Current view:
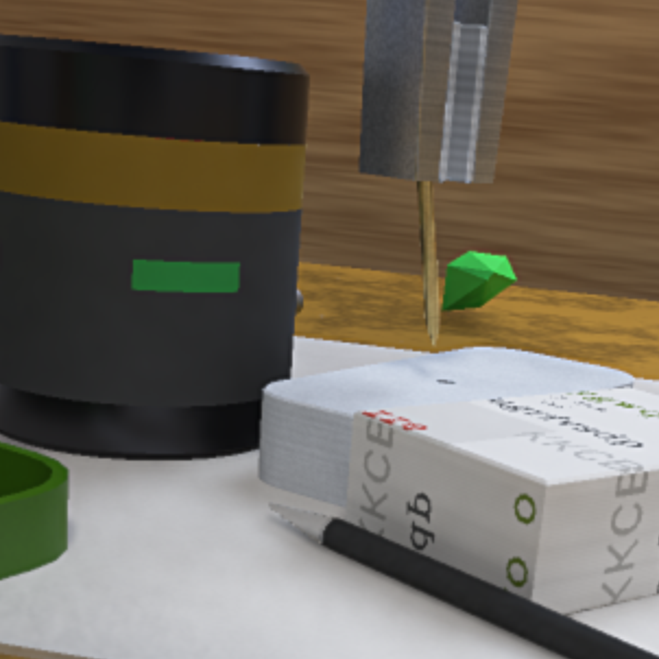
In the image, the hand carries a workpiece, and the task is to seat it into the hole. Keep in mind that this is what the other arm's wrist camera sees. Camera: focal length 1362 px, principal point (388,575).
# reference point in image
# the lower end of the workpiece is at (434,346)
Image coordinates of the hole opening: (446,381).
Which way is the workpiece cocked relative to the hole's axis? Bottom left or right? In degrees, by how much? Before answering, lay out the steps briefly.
Bottom at (434,346)
30 mm back along its center line: (425,193)
If it were straight, that would be at (449,193)
The difference has a component of 23.9 px left
At about 5.13 px/mm, that's 23.9 / 5.13 = 4.7 mm
Its top leans asin(4.7 / 30) = 9° that way, so its bottom points right
Answer: 9 degrees right
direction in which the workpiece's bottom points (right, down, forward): [0.07, 0.93, 0.37]
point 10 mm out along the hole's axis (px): (451,333)
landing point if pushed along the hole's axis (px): (430,381)
